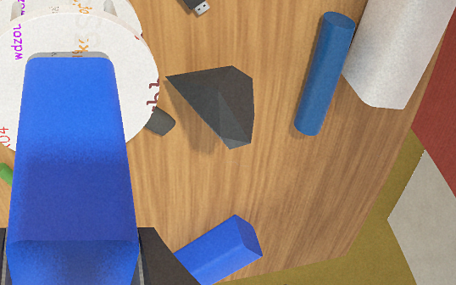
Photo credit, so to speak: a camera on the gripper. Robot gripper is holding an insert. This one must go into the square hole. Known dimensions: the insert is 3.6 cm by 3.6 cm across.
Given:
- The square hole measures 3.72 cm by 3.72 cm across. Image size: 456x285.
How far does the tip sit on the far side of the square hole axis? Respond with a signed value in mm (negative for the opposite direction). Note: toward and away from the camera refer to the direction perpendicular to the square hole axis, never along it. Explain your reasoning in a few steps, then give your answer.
Tip at [69, 93], square hole at [68, 85]
Gap along the axis ≈ 16.3 mm
Pushed straight in, it lands at [67, 71]
Its miss has a component of 14.2 px to the near side
Scale that way ≈ 1.78 px/mm
Offset = 14.2 / 1.78 = 8.0 mm
Final answer: -8.0
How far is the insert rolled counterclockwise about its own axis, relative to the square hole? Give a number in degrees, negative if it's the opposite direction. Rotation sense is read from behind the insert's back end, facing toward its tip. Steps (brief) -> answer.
Across its tip, its midline runs from [26, 93] to [112, 93]
Matched to the square hole, that would run from [26, 93] to [112, 93]
So it's rolled about 0°
Final answer: 0
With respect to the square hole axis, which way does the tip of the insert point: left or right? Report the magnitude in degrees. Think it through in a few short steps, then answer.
Tip at [69, 93]
50 mm back along its center line: [70, 182]
If it were straight, that would be at [77, 182]
The difference has a component of 6.5 px left
At about 2.95 px/mm, that's 6.5 / 2.95 = 2.2 mm
Its back end leans asin(2.2 / 50) = 3° that way, so its tip points right
Final answer: Right, 3 degrees
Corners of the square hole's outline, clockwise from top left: [25, 52], [111, 51], [105, 115], [29, 117]
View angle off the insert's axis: 37 degrees
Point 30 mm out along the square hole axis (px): [72, 128]
